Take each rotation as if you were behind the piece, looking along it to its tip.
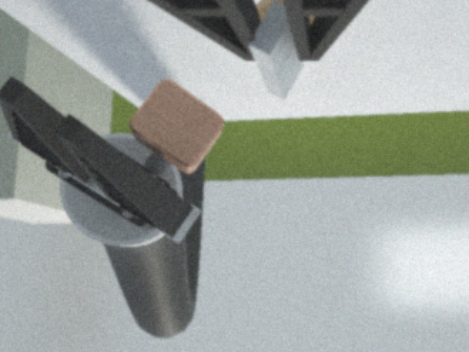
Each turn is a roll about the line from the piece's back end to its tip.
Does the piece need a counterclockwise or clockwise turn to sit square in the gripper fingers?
counterclockwise

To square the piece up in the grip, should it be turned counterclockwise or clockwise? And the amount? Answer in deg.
counterclockwise, 28°
